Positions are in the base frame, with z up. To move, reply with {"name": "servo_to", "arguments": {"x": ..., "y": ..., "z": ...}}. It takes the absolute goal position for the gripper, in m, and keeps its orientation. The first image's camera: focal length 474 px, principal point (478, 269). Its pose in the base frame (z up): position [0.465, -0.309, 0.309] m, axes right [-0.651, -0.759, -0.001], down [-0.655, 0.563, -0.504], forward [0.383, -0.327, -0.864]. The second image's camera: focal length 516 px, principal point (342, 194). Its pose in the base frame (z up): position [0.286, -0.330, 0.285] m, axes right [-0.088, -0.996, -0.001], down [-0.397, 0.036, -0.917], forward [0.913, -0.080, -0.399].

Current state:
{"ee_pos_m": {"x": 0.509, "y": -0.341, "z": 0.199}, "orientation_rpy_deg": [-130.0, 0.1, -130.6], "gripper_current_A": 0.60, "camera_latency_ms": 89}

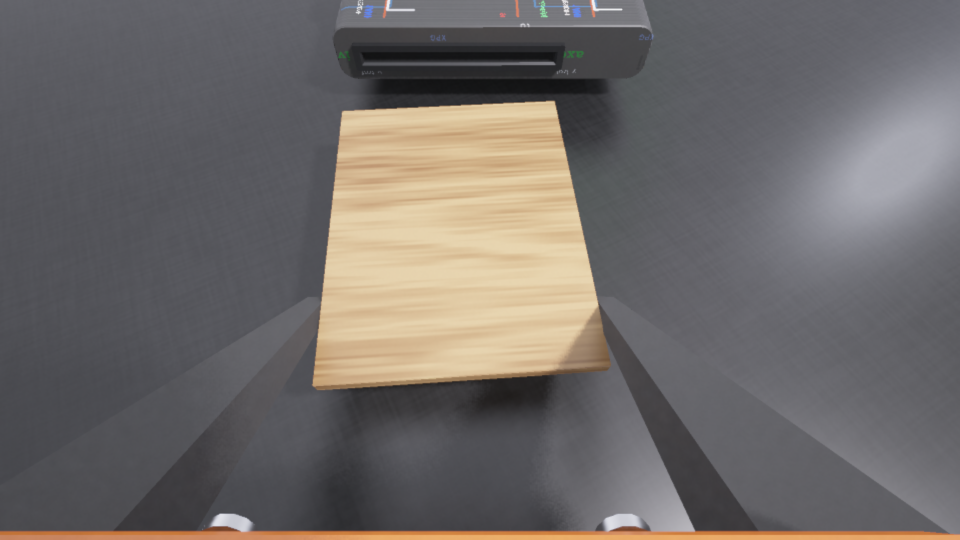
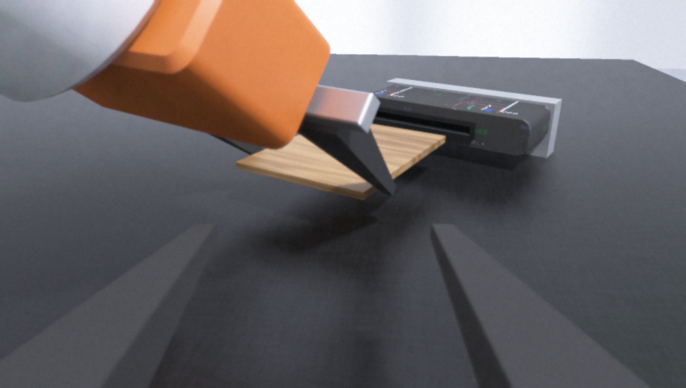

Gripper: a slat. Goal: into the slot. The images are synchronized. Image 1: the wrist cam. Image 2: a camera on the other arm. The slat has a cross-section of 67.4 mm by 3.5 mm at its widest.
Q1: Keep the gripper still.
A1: {"name": "servo_to", "arguments": {"x": 0.509, "y": -0.341, "z": 0.199}}
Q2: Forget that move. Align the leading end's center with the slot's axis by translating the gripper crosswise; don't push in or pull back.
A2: {"name": "servo_to", "arguments": {"x": 0.507, "y": -0.343, "z": 0.198}}
